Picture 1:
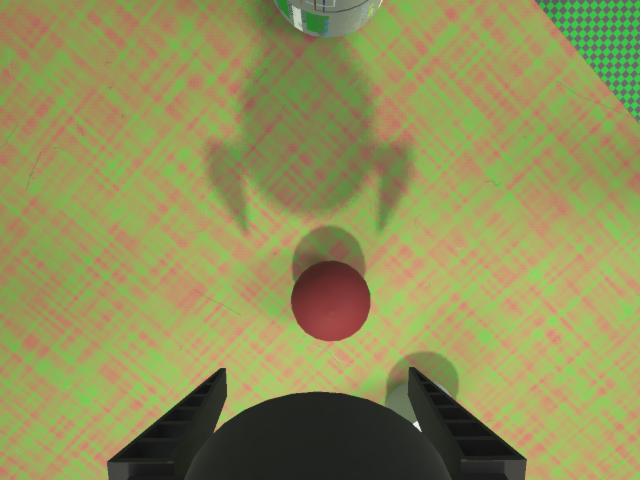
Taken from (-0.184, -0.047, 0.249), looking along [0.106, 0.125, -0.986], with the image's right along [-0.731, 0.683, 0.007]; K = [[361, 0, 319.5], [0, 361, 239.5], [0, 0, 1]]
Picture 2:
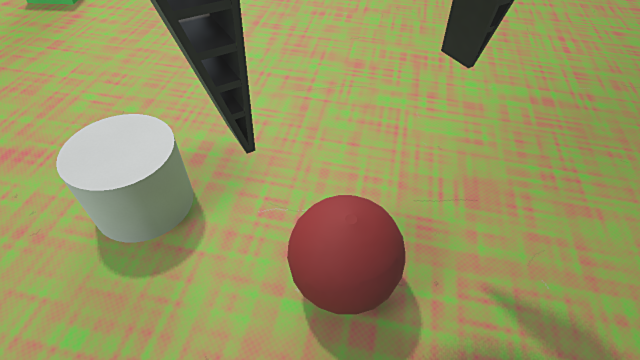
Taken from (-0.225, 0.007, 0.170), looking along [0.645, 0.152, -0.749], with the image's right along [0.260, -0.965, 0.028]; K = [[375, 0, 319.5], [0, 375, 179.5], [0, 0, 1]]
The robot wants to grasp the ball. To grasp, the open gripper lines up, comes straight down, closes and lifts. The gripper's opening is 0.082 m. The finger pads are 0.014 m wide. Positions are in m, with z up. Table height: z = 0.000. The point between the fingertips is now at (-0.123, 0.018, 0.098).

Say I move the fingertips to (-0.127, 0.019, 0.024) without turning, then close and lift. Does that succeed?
Yes.

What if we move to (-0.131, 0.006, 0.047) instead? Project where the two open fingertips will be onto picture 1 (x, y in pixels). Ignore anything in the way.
(242, 310) and (383, 310)

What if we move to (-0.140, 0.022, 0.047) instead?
(272, 319) and (411, 319)

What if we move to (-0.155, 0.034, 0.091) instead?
(301, 351) and (476, 351)
